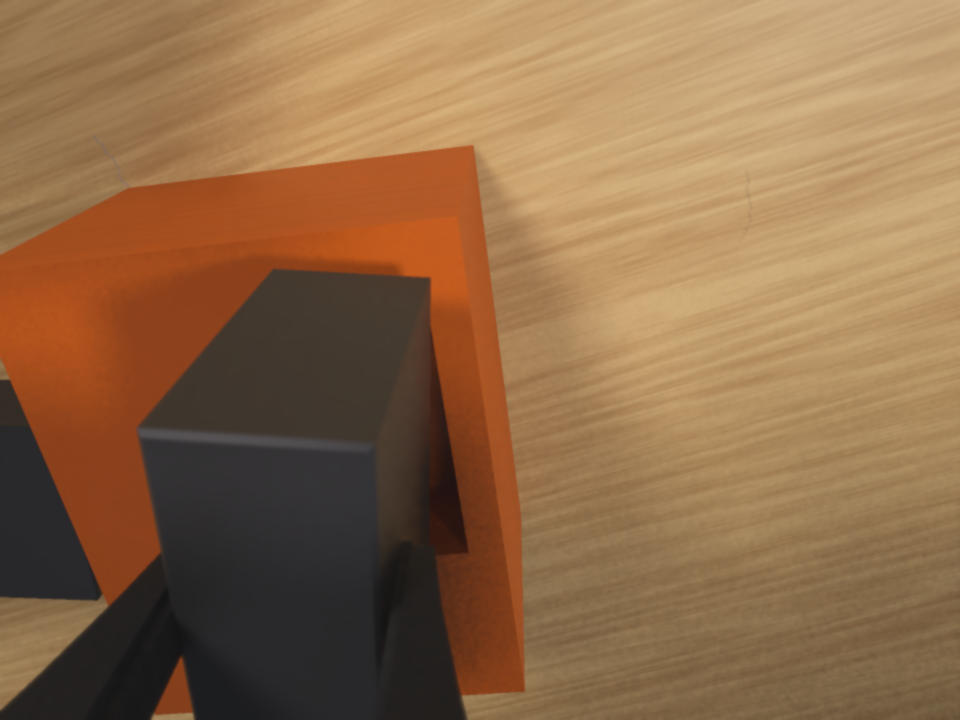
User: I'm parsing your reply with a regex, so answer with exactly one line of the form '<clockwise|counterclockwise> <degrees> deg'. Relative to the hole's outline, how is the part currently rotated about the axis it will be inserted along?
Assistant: clockwise 9 deg
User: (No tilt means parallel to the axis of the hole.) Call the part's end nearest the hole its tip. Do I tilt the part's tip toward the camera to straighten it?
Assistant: No.
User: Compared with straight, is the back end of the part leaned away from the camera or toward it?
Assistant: Away from the camera
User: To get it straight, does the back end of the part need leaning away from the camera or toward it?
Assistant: Toward the camera
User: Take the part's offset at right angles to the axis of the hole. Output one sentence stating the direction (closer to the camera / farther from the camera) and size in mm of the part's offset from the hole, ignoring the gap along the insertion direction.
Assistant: The part is 5.1 mm closer to the camera.
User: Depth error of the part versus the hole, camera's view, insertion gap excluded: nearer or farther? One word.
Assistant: nearer
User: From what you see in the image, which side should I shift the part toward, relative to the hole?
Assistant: The right
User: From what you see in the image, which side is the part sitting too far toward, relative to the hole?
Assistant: The left
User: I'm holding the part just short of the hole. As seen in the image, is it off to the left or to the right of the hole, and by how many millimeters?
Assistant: To the left, 3.1 mm
